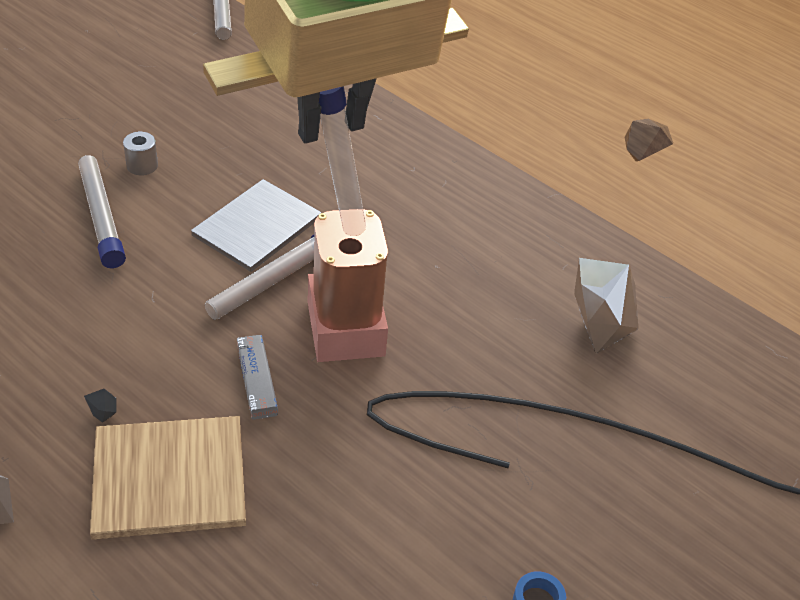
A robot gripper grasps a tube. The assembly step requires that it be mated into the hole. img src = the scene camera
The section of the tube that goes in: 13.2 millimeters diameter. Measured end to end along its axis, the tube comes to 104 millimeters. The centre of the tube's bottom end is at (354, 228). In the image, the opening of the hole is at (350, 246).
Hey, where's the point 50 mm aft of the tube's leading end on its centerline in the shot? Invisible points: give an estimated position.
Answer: (342, 164)
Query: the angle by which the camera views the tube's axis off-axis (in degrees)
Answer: 43 degrees
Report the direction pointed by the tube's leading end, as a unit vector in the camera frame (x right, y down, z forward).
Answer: [0.10, 0.62, 0.78]
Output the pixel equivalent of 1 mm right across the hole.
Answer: 1.7
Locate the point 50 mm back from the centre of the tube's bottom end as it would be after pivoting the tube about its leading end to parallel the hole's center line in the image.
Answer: (358, 157)
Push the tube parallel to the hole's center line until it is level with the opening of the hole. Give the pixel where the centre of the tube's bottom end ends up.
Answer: (353, 253)
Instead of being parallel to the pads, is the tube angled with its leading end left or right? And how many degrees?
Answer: Right, 11 degrees
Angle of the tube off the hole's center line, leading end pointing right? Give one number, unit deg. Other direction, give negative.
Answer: 10
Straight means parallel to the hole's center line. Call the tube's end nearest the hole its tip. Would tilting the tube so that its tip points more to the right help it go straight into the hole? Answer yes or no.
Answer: no
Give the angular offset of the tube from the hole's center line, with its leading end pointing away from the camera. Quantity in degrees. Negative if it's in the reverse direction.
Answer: 6
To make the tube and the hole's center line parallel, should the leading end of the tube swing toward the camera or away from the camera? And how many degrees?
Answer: Toward, 6 degrees
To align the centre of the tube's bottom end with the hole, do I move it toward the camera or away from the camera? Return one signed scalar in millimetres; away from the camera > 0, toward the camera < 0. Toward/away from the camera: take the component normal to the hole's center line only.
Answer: 6
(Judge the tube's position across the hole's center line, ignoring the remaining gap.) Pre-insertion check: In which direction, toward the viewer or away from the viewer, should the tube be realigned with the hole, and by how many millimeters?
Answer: Away from the viewer, 6 mm
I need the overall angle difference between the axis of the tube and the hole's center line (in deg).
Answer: 11 degrees
